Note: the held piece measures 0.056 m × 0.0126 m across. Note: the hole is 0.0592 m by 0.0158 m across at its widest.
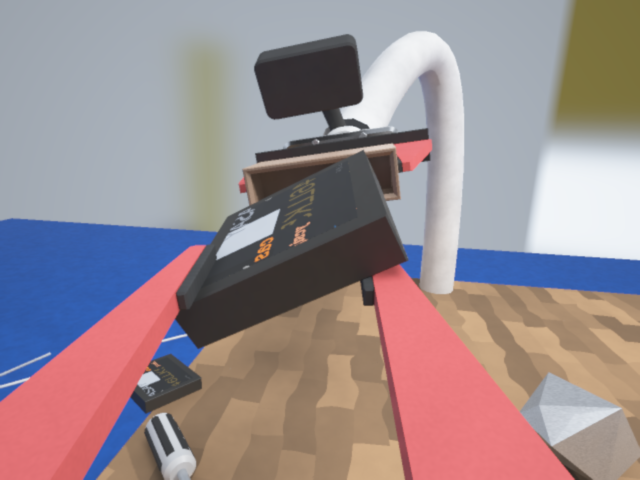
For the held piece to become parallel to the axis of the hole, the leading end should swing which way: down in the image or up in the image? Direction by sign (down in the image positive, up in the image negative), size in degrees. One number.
+8
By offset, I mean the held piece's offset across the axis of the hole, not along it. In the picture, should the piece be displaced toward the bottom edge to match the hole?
No
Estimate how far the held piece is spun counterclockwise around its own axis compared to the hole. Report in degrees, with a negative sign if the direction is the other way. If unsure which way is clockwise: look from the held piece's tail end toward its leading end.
+18
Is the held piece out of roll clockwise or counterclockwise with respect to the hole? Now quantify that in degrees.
Counterclockwise, 18 deg
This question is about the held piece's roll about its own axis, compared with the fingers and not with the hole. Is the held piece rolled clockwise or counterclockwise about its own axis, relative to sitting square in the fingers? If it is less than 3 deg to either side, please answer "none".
Counterclockwise
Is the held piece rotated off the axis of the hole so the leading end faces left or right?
Left
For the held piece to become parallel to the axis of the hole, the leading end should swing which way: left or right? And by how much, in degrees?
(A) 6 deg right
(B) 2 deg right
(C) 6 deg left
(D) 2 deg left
A
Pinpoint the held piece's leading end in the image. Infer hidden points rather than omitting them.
(301, 198)
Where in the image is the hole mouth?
(320, 184)
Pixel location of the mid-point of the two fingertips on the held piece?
(286, 249)
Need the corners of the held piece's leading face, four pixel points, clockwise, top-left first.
(229, 216), (362, 150), (376, 179), (245, 241)
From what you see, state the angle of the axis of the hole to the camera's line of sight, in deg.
11 deg
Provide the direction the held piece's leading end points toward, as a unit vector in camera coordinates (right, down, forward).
[0.02, -0.41, 0.91]
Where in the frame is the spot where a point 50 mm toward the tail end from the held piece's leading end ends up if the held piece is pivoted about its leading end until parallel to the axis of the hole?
(269, 233)
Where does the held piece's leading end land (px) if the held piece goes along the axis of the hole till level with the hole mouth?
(309, 189)
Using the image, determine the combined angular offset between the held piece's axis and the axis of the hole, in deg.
10 deg
